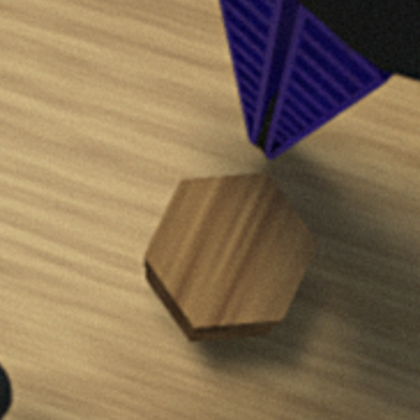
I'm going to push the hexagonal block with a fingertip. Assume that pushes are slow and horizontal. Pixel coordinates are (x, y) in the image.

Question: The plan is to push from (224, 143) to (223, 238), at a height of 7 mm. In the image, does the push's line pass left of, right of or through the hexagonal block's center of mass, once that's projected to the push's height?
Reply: Through it

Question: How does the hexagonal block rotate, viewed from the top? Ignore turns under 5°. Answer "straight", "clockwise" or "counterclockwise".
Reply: straight
